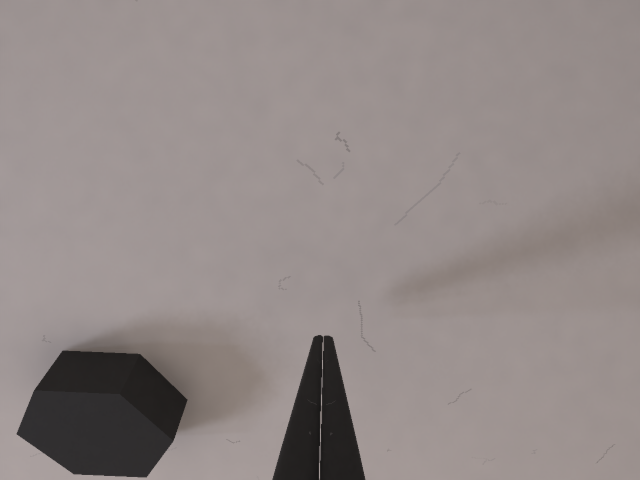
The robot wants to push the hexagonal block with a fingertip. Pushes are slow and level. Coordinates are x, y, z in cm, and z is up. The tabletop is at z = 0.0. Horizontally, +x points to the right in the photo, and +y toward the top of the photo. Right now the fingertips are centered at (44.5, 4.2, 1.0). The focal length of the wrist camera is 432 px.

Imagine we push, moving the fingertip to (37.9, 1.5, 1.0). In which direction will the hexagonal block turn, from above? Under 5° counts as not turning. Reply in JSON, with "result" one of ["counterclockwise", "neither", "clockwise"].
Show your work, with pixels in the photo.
The push goes from (323, 342) to (106, 400).
In the photo, it goes mostly left.
The center of mass is at (105, 416). Projected to the push's height, it's at (102, 422).
The push's line passes above the center of mass.
Pushing left, above the center of mass, turns it counterclockwise.
Answer: {"result": "counterclockwise"}
